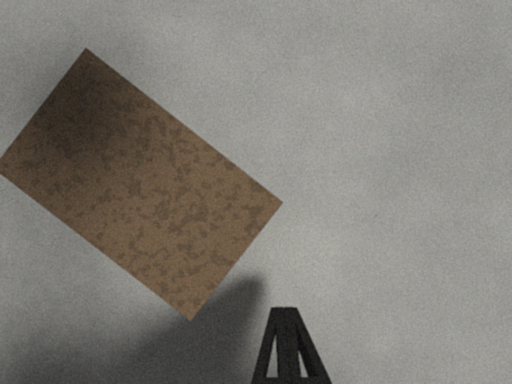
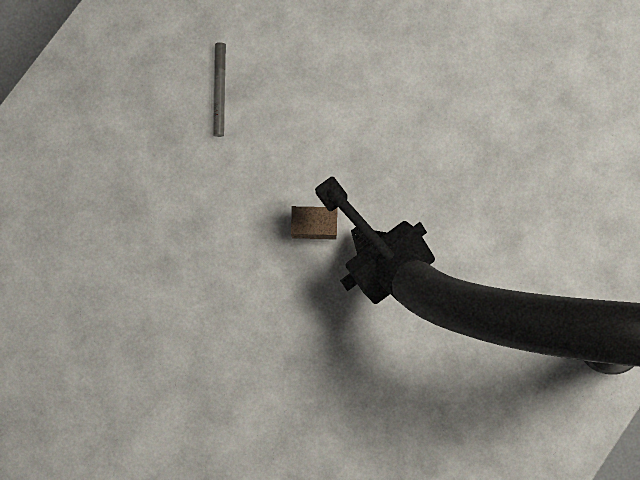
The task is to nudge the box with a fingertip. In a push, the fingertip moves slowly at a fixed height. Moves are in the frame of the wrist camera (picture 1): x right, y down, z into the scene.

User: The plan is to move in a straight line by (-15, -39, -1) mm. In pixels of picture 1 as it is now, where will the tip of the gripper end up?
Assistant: (238, 193)

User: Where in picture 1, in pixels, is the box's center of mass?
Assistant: (162, 185)

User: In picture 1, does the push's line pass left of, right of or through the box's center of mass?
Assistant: Right of it

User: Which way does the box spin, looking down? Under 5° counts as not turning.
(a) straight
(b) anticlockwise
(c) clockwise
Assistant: b

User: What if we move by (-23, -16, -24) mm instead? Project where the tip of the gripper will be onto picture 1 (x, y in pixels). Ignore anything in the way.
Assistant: (205, 281)
